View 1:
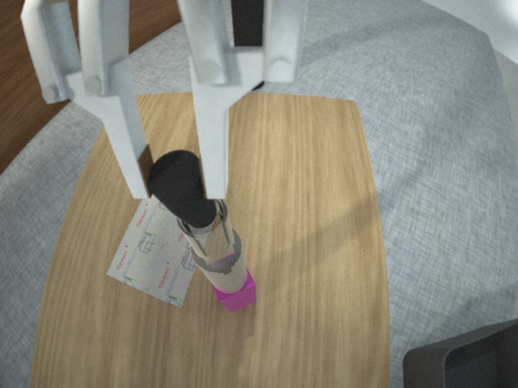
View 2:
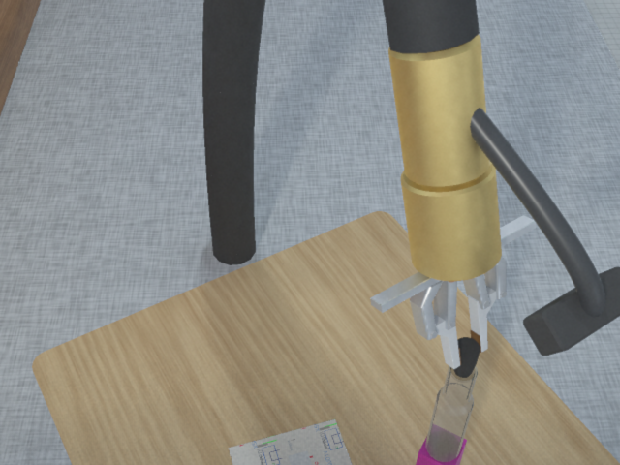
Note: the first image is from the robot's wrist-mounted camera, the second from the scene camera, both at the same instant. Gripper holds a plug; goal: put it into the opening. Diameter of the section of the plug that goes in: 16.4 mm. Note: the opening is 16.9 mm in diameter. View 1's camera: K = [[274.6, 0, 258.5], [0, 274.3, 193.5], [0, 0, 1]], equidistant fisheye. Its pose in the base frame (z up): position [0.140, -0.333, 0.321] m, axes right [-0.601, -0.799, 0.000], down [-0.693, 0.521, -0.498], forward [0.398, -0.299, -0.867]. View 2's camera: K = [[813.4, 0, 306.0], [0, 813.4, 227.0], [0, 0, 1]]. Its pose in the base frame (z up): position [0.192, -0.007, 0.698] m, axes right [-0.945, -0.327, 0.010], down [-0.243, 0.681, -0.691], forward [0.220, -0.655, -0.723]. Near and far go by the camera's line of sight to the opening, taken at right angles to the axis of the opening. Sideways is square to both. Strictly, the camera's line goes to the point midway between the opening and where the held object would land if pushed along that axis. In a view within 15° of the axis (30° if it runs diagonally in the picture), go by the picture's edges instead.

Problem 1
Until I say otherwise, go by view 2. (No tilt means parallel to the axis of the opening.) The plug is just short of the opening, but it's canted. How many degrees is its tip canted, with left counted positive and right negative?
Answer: -2°
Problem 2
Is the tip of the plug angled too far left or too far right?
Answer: Too far right
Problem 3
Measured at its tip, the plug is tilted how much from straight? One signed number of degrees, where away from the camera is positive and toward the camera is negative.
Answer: +6°
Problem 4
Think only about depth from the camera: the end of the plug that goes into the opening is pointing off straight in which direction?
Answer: Away from the camera
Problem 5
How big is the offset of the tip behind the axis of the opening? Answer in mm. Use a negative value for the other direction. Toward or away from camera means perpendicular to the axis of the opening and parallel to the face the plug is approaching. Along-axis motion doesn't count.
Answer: -0.1
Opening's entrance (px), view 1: [201, 214]
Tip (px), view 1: [201, 213]
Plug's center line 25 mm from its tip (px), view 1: [177, 179]
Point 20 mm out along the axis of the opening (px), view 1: [190, 187]
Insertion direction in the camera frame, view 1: [0.00, 0.50, 0.87]
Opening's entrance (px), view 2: [462, 370]
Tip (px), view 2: [463, 369]
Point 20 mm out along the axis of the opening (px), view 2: [467, 353]
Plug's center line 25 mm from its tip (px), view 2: [466, 351]
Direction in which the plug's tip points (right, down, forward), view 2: [0.06, 0.63, 0.78]
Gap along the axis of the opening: 0.8 mm
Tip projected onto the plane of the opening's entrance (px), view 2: [462, 370]
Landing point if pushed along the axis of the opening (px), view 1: [201, 214]
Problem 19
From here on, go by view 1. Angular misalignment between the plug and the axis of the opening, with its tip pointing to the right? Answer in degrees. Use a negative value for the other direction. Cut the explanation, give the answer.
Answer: +6
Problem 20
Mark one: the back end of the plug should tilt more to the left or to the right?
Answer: right
